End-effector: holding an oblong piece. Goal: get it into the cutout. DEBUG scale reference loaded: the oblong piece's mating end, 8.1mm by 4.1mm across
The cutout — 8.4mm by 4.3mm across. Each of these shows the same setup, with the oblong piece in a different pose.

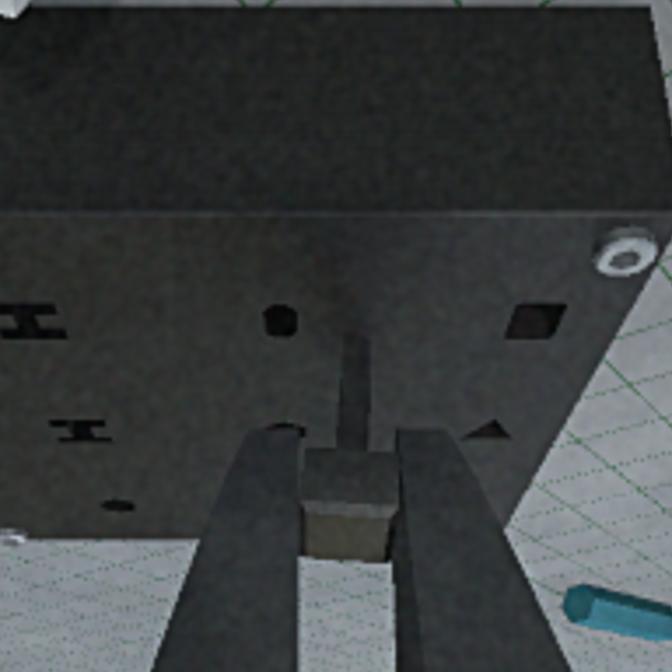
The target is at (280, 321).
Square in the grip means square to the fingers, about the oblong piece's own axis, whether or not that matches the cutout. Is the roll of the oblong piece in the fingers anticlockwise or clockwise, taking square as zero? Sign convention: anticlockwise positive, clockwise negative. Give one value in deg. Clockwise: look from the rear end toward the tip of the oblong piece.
-1
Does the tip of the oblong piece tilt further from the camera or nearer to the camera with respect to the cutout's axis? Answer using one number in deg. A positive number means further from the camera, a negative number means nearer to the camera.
16
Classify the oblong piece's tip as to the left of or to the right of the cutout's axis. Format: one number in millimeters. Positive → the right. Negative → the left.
10.2
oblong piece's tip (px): (357, 357)
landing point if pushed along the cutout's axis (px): (356, 349)

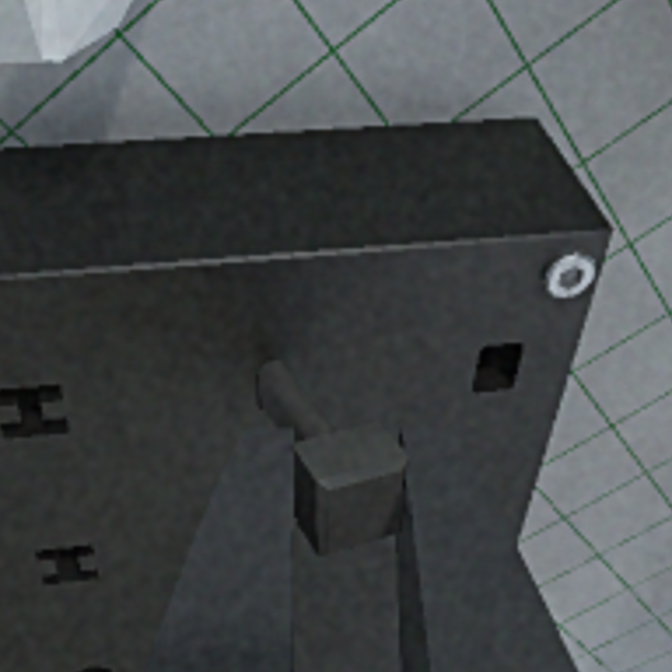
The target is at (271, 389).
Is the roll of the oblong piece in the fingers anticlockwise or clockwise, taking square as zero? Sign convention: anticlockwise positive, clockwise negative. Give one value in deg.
2
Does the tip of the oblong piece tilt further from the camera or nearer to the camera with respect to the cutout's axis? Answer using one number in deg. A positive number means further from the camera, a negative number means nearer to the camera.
9
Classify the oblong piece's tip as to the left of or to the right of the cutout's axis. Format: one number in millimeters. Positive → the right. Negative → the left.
0.3
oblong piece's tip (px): (273, 386)
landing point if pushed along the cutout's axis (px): (272, 381)

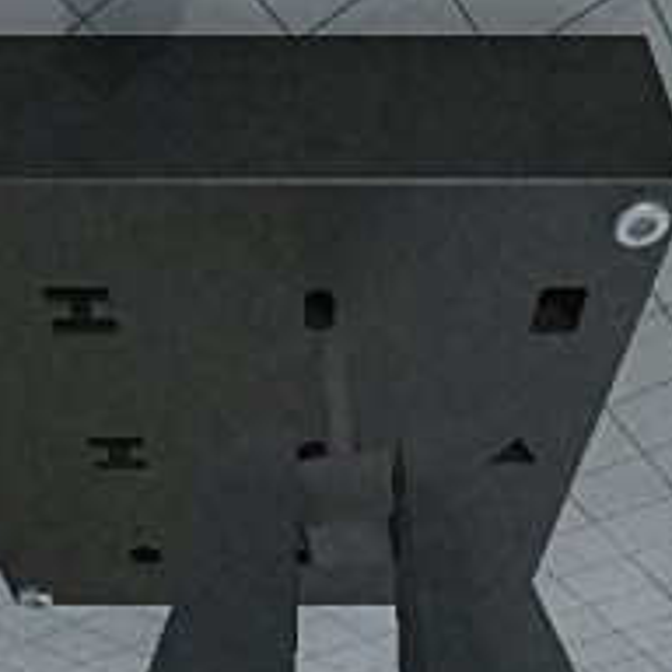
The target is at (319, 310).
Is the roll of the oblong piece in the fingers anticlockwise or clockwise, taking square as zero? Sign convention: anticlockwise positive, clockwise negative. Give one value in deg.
8
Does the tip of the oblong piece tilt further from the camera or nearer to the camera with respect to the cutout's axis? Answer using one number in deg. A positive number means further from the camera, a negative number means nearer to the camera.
-1
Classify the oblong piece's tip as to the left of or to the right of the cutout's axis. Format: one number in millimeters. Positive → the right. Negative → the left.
2.1
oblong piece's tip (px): (335, 350)
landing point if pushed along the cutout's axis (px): (334, 314)
